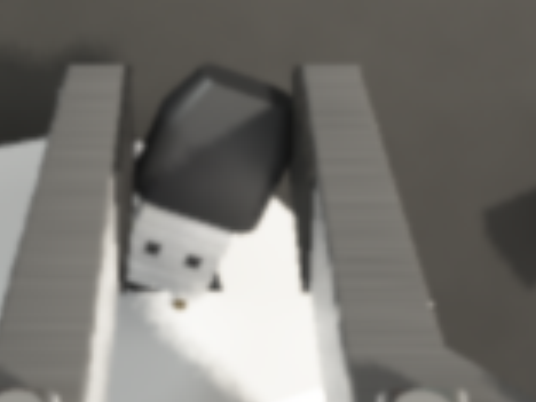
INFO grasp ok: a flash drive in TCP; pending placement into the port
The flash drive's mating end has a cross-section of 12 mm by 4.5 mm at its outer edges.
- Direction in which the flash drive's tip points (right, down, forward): [-0.38, 0.85, 0.38]

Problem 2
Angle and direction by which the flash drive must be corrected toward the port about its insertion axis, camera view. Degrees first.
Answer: 10° counterclockwise
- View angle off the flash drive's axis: 57 degrees

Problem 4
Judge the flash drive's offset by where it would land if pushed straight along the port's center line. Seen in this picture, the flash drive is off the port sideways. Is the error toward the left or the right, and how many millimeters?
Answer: Toward the left, 2.2 mm

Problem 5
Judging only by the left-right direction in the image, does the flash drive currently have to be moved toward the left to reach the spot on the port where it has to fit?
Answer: No

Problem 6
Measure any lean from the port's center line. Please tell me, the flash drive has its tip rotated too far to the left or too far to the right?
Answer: Too far to the left.

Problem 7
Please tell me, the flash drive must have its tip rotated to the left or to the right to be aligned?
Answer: To the right.
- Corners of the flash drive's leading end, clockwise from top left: (112, 255), (200, 283), (200, 305), (110, 276)
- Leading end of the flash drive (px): (156, 280)
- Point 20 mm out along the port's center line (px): (197, 151)
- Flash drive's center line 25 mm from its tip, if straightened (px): (186, 110)
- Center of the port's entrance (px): (173, 279)

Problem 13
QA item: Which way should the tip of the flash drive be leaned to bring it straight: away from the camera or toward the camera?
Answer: The tip should be leaned 4° away from the camera.
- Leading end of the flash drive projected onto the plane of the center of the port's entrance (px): (152, 301)

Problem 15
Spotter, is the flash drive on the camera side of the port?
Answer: Yes

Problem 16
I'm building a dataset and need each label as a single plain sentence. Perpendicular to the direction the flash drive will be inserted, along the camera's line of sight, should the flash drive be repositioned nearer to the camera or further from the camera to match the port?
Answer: It should be repositioned further from the camera.

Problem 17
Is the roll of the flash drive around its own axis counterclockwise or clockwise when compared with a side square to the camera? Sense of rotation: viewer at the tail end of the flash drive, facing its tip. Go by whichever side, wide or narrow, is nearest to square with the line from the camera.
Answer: Counterclockwise
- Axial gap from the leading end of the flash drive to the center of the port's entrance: 3.5 mm
